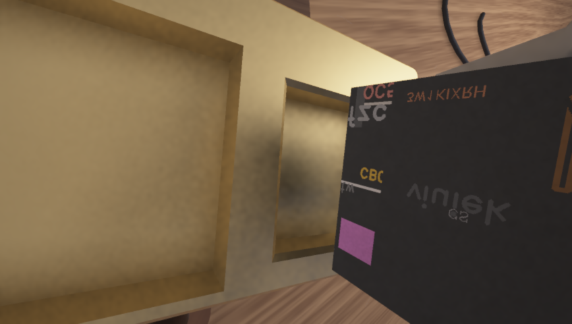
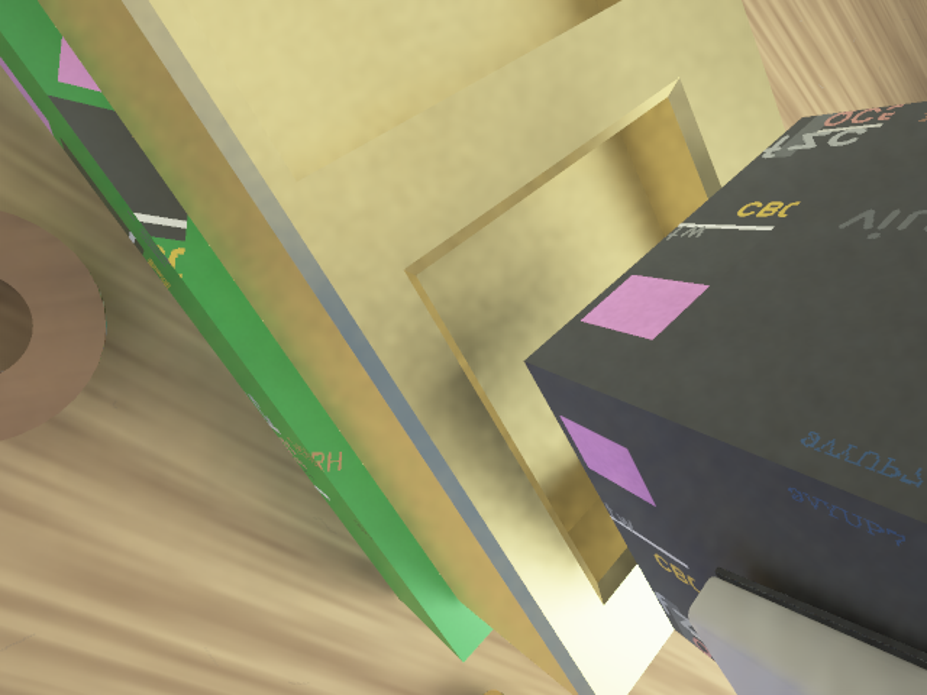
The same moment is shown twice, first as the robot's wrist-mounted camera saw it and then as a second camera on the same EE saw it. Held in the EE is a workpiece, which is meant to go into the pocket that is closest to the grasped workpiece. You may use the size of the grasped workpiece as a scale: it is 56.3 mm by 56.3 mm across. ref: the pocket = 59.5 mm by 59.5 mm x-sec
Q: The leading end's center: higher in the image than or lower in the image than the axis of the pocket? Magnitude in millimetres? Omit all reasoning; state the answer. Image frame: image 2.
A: Lower, 7.3 mm

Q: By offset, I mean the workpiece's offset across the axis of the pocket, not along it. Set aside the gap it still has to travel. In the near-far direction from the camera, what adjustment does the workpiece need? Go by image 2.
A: Move it nearer the camera.

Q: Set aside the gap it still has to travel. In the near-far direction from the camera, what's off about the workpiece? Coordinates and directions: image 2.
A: It's too far from the camera.

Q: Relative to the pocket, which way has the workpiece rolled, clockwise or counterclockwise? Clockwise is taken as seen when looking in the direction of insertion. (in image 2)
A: Counterclockwise

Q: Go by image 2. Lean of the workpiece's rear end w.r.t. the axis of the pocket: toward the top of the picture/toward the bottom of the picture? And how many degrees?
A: Down, 10°

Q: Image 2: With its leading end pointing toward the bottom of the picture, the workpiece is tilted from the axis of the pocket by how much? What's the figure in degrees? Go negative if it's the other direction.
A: -10
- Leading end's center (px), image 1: (388, 177)
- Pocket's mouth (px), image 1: (345, 172)
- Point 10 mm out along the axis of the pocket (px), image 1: (365, 174)
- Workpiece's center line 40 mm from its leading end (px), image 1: (548, 210)
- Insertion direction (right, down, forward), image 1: [-0.51, 0.00, 0.86]
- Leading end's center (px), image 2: (733, 384)
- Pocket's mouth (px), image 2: (642, 332)
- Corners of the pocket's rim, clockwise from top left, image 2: (422, 274), (677, 92), (784, 369), (606, 588)
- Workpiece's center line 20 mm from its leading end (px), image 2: (879, 428)
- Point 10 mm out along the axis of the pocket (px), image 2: (694, 333)
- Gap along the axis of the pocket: 13.7 mm
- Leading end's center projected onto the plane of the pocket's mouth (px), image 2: (660, 376)
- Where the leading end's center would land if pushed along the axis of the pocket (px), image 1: (360, 174)
